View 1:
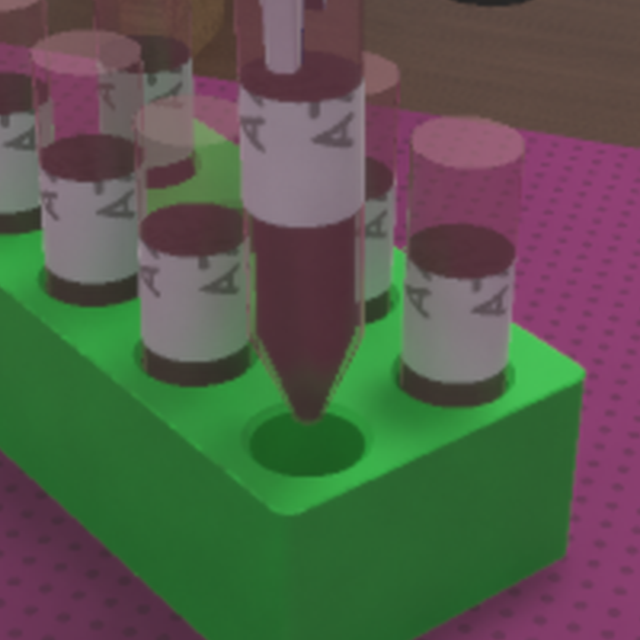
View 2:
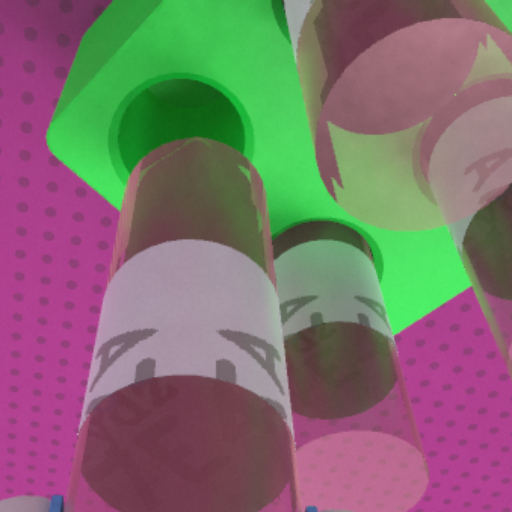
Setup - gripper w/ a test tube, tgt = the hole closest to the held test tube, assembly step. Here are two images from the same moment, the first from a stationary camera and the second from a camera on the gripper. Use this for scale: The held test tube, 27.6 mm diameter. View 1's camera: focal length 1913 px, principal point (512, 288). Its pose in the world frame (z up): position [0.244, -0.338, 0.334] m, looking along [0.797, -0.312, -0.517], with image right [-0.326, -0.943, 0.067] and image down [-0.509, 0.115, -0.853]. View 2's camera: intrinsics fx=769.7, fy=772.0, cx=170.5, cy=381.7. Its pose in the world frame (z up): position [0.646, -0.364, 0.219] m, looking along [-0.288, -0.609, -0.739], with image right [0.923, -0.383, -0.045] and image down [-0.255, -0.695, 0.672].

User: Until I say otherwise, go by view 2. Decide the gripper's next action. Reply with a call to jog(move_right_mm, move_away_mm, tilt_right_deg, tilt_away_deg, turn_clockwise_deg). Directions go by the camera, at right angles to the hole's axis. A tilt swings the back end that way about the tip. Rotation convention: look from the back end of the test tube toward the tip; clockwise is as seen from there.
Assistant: jog(-3.5, 0.6, 0, 2, 0)
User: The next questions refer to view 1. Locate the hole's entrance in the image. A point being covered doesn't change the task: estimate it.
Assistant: (307, 437)
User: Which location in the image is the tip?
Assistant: (308, 416)
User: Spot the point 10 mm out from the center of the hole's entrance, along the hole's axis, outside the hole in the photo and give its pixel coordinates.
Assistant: (308, 403)
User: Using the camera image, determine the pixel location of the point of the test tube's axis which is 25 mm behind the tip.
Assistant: (306, 330)
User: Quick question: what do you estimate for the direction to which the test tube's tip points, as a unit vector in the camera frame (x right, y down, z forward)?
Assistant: [-0.04, 0.86, 0.51]
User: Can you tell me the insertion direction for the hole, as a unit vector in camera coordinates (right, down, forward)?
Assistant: [-0.07, 0.85, 0.52]
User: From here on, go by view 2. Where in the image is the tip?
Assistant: (196, 152)
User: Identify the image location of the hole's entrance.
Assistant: (181, 146)
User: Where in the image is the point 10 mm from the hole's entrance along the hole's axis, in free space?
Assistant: (179, 168)
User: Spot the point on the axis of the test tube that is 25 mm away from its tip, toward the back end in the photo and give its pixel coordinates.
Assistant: (194, 208)
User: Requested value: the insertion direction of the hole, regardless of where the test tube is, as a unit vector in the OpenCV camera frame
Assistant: [0.04, -0.67, 0.74]
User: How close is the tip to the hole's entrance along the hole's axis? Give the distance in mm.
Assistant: 4 mm
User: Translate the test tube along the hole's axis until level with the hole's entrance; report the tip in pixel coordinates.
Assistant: (197, 145)
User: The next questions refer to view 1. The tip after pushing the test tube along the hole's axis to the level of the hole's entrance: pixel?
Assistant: (308, 428)
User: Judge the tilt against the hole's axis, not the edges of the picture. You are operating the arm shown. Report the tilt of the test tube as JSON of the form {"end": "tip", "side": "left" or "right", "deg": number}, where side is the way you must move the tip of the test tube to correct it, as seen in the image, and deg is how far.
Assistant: {"end": "tip", "side": "left", "deg": 2}
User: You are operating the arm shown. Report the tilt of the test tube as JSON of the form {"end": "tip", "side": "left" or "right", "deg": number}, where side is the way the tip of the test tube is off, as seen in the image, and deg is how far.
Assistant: {"end": "tip", "side": "right", "deg": 2}
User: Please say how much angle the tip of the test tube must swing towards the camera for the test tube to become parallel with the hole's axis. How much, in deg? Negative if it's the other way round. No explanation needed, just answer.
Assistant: 0
